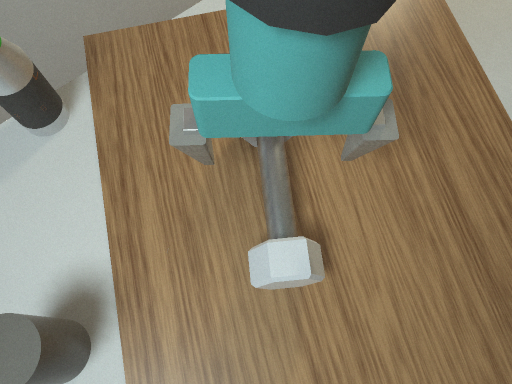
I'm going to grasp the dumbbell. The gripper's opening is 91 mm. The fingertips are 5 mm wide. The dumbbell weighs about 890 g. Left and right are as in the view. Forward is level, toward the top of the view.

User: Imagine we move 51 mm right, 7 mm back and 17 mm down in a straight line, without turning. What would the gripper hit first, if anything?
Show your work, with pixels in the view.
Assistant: Path of the gripper's tip: (278, 160) to (344, 178)
Height above the table: 77 mm to 60 mm
Nothing is in the way.
Answer: Nothing
